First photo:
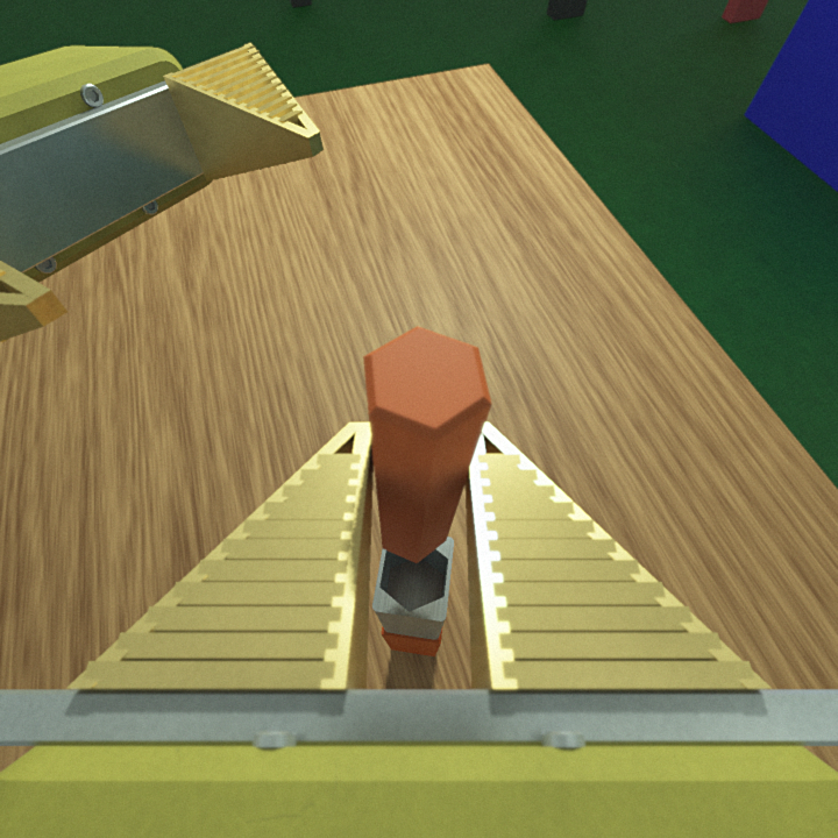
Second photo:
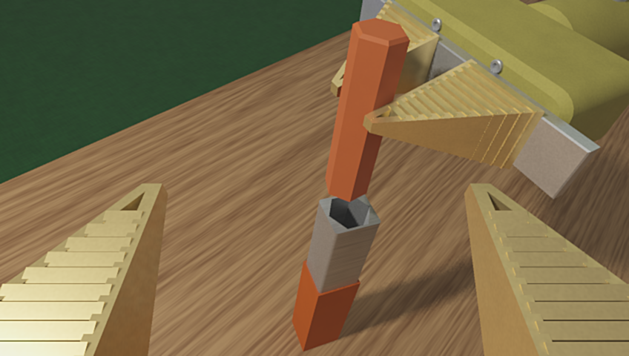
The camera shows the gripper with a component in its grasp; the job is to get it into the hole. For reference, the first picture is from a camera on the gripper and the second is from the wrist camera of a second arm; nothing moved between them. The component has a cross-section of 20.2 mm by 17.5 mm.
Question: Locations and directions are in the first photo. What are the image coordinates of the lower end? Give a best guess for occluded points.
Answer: [412, 527]
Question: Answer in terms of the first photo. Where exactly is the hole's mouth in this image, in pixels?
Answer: [414, 572]
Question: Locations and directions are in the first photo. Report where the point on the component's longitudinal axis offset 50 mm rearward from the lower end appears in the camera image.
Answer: [419, 450]
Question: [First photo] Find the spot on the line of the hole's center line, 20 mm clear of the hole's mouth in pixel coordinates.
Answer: [413, 557]
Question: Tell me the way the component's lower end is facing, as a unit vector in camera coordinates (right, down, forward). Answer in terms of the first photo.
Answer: [-0.04, 0.49, 0.87]
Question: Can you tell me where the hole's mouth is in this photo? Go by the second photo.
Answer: [349, 211]
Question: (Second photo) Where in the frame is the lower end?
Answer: [345, 187]
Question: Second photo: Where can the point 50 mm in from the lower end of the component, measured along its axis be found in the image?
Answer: [367, 93]
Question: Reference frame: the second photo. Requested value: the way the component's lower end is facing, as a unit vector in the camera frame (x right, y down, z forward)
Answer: [-0.11, 0.72, 0.69]
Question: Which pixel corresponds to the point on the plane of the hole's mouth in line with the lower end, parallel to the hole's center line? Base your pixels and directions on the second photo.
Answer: [337, 216]
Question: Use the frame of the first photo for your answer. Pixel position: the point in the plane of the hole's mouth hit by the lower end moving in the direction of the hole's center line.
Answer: [413, 548]
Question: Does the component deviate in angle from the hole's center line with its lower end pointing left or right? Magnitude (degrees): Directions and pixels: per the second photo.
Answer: Right, 1 degree
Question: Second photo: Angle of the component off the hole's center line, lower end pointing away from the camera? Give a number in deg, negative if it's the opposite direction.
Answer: -2
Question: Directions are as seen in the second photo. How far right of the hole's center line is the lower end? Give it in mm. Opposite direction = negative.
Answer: -5.1
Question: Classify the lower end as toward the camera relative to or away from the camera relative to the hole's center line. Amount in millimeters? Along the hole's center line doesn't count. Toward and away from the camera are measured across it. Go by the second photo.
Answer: Toward, 5.8 mm
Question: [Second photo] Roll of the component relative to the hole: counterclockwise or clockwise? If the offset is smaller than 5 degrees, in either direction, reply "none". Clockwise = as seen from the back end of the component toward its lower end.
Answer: Counterclockwise
